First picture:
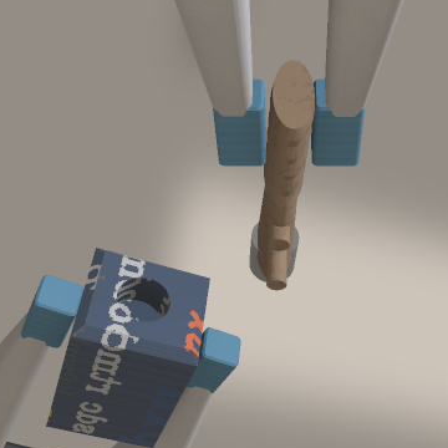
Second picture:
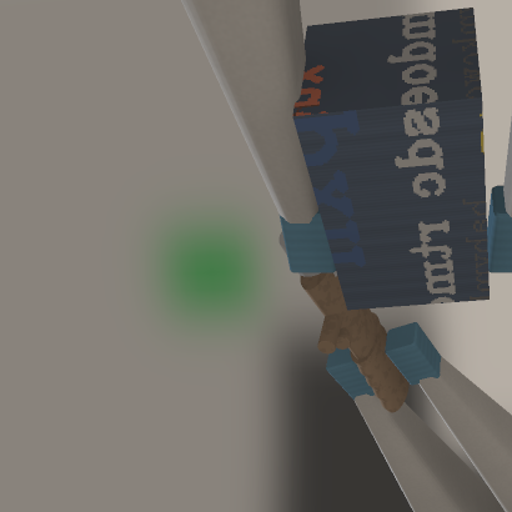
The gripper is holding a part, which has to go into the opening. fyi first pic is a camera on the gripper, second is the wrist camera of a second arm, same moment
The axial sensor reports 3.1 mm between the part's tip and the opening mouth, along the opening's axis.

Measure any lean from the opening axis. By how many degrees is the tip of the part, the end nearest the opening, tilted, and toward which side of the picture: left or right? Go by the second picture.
13° to the left

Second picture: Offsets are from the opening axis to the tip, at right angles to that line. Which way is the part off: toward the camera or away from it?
Away from the camera, 22.9 mm.

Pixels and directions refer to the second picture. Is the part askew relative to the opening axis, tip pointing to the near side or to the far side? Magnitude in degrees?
far side, 11 deg

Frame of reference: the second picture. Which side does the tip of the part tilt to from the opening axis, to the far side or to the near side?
far side
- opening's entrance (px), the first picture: (144, 298)
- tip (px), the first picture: (271, 264)
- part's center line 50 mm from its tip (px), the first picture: (290, 121)
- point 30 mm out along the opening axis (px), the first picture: (177, 211)
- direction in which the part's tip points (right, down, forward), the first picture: [-0.09, 0.54, 0.84]
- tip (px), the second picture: (299, 229)
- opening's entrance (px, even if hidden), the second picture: (422, 265)
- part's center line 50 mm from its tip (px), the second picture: (386, 372)
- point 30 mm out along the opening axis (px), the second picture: (434, 353)
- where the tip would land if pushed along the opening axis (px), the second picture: (296, 219)
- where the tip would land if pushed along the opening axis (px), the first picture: (267, 272)
